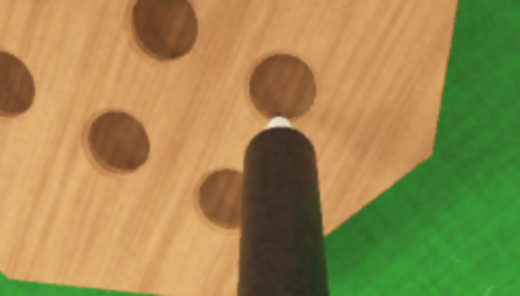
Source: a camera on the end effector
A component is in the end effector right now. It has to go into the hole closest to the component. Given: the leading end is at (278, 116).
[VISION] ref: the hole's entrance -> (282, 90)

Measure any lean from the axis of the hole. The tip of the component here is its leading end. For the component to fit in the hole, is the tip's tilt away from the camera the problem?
No

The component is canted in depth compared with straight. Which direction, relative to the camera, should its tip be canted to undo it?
Away from the camera

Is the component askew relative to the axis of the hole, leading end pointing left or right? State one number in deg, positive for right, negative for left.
-8.1

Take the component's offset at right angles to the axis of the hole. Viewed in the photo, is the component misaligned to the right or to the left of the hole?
Right

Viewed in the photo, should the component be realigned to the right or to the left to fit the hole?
Left

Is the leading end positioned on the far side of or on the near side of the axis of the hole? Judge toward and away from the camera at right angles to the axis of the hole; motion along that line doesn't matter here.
far side

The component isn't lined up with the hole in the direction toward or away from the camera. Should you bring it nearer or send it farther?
Nearer

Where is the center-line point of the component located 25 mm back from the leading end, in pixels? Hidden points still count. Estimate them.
(280, 161)

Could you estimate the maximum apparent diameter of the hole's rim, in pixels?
70 px

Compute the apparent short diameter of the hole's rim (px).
67 px

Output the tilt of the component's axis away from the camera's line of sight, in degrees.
22.0°

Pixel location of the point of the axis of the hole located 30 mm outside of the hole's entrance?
(267, 129)

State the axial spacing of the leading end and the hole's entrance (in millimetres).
8.0 mm

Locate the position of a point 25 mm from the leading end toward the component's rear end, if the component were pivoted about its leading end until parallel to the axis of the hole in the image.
(266, 151)

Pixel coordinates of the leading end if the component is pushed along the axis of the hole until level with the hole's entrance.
(282, 106)
